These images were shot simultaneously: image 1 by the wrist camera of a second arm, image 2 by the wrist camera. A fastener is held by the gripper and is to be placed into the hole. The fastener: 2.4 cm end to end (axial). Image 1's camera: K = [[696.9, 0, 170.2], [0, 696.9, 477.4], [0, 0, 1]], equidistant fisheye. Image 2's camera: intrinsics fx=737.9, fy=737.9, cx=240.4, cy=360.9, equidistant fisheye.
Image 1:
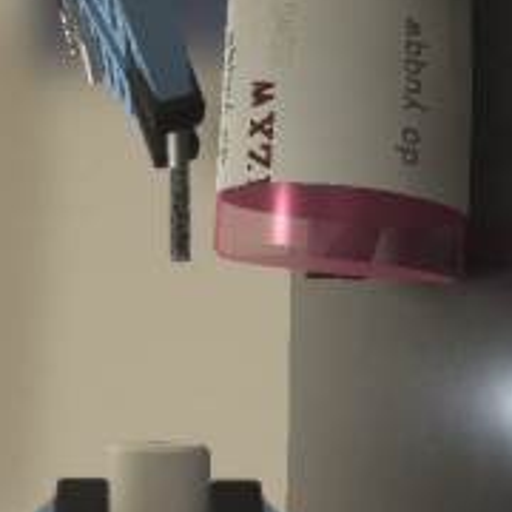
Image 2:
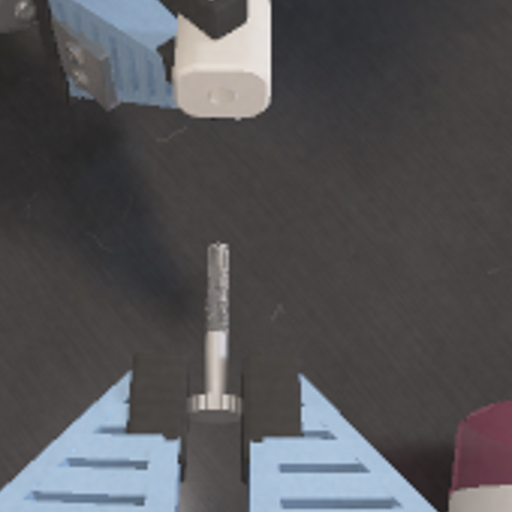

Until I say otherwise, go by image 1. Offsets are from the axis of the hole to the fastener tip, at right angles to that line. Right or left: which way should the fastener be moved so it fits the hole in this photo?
left
